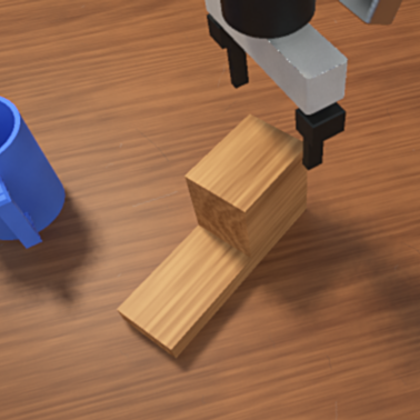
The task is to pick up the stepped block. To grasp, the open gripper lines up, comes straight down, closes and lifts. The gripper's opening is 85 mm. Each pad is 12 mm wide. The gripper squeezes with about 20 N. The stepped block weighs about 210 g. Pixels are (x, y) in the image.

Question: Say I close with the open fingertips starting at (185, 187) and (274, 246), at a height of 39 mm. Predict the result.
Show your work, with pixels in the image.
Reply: Way in: clear.
The fingers overlap it by 35 mm from their tips.
Width at the pads: 51 mm
Once gripped, the pads press on it head-on.
Weight: about 210 g
Center of mass: (238, 213), 10 mm horizontally from the middle of where it's gripped
The pads can hold that.
Answer: It's held firmly, and lifts cleanly.
